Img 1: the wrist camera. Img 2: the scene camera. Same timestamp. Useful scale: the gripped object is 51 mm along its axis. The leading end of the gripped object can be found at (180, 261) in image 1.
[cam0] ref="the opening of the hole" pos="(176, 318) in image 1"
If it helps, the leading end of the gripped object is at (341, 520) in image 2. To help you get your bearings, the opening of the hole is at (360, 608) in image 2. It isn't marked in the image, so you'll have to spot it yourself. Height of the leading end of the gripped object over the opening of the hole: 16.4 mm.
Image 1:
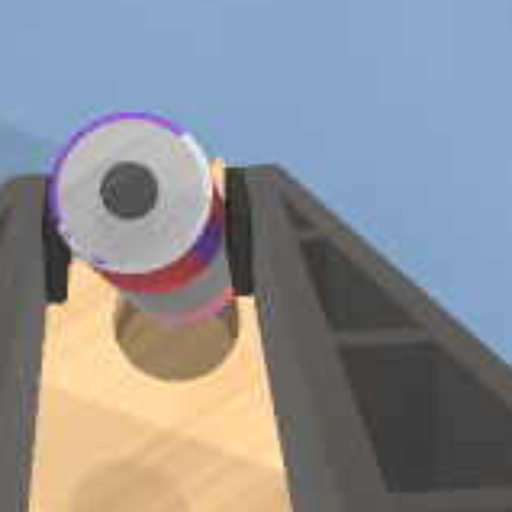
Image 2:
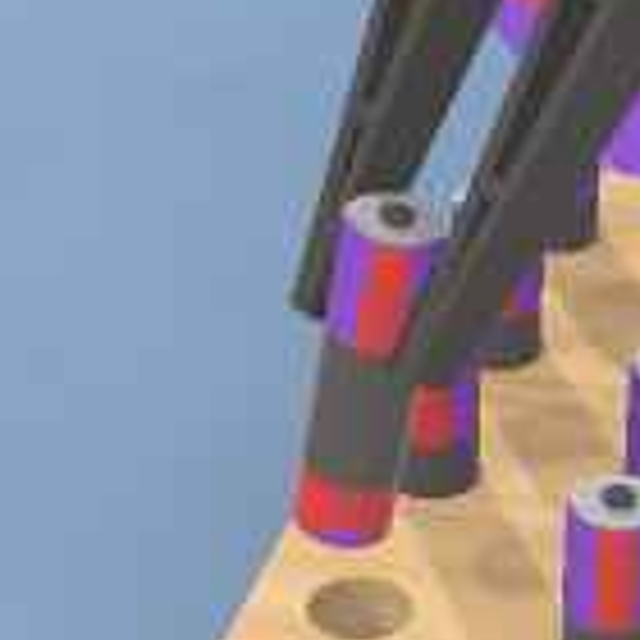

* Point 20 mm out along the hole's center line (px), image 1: (177, 282)
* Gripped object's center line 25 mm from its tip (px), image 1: (158, 231)
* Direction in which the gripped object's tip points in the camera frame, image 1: [0.06, 0.12, 0.99]
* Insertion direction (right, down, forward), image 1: [-0.04, 0.23, 0.97]
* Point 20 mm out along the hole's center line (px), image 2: (360, 493)
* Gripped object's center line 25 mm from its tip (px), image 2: (368, 373)
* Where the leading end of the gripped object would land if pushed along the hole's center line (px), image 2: (340, 615)
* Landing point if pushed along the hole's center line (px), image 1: (179, 293)

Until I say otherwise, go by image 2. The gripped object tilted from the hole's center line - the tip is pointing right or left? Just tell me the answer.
Left

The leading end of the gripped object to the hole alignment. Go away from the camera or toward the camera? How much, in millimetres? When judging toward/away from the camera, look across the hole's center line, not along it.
Away, 2 mm

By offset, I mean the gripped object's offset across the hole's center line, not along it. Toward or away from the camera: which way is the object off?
Toward the camera
